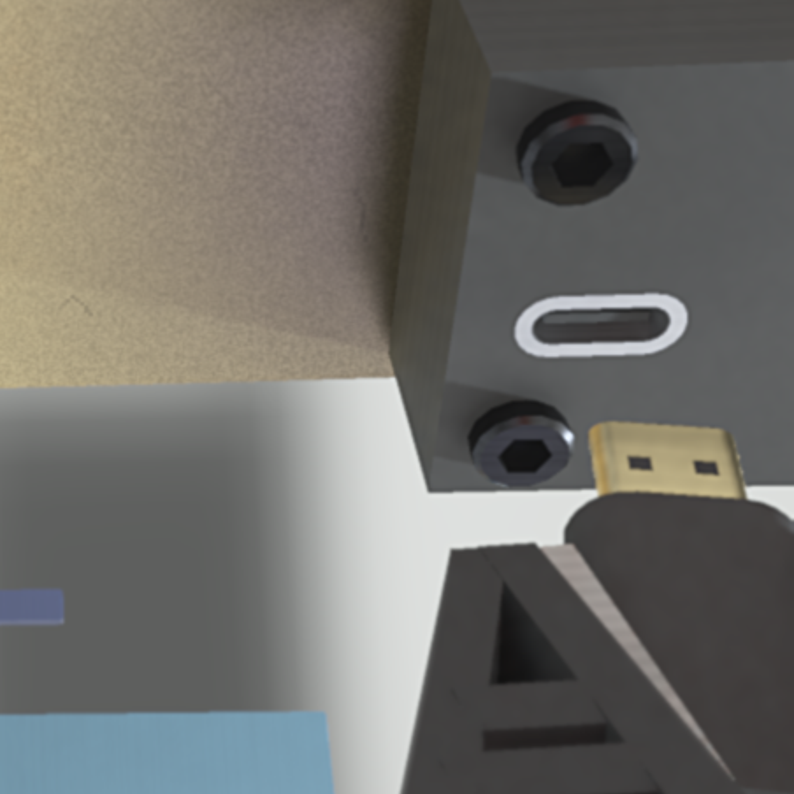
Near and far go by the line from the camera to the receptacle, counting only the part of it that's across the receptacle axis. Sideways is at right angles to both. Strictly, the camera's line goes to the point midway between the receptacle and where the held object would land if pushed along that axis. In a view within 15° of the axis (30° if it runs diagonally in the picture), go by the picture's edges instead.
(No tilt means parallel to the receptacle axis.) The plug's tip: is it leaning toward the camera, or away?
toward

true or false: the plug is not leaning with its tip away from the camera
true

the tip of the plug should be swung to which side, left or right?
left

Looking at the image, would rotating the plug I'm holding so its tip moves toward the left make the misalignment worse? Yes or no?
No
